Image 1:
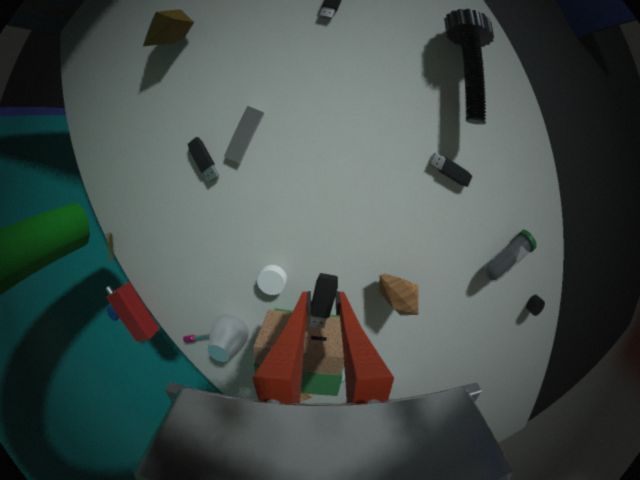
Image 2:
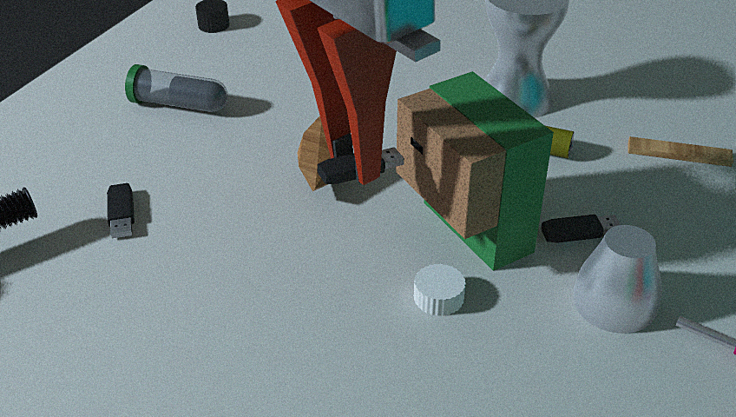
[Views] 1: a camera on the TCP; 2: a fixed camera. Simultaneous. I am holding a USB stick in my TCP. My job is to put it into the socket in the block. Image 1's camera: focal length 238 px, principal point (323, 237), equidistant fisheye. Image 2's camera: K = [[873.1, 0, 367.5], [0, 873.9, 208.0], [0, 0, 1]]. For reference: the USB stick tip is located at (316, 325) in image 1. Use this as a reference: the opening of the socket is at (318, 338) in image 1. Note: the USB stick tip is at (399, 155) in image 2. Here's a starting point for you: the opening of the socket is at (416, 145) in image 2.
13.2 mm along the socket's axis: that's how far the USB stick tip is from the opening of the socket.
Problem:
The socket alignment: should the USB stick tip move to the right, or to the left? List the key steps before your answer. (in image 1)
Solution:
Tip at (316, 325), socket at (318, 338)
Gap along the axis ≈ 13.2 mm
Pushed straight in, it lands at (315, 338)
Its miss has a component of 3.7 px to the left
Scale that way ≈ 1.25 px/mm
Offset = 3.7 / 1.25 = 3.0 mm
So: Right
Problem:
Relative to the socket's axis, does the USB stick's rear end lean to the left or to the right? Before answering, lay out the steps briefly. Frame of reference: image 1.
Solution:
Tip at (316, 325)
30 mm back along its center line: (324, 295)
If it were straight, that would be at (320, 293)
The difference has a component of 4.3 px to the right
At about 1.41 px/mm, that's 4.3 / 1.41 = 3.0 mm
Its rear end leans asin(3.0 / 30) = 6° that way, so its tip points to the left
So: Right
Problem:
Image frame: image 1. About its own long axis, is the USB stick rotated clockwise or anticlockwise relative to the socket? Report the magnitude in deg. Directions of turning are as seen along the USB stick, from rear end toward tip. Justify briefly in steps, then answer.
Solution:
Across its tip, its midline runs from (308, 324) to (324, 326)
Matched to the socket, that would run from (308, 324) to (324, 327)
So it's rolled about 2° anticlockwise
So: Anticlockwise, 2 deg
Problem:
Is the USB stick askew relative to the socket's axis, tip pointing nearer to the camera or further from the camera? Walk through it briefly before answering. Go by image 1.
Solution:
Tip at (316, 325)
30 mm back along its center line: (324, 295)
If it were straight, that would be at (320, 293)
The difference has a component of 1.1 px nearer to the camera
At about 0.72 px/mm, that's 1.1 / 0.72 = 1.5 mm
Its rear end leans asin(1.5 / 30) = 3° that way, so its tip points further from the camera
So: Further
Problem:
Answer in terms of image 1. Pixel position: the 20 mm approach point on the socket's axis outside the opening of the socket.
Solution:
(321, 319)
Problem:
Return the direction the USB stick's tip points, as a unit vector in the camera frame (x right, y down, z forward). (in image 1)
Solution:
[-0.20, 0.92, 0.35]
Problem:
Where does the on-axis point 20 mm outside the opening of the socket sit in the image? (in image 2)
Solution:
(385, 156)
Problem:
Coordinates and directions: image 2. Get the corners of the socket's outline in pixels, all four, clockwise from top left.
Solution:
(410, 136), (423, 147), (422, 155), (410, 143)
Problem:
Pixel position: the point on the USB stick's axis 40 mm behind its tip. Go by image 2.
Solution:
(331, 171)
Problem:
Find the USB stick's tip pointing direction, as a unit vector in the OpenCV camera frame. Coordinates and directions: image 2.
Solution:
[0.91, -0.23, 0.35]
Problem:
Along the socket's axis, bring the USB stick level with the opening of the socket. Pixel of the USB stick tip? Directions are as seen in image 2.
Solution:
(419, 148)
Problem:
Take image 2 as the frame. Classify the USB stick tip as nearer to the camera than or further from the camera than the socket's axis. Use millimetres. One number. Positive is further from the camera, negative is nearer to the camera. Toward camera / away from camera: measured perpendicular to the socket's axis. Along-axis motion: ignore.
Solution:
-2.2
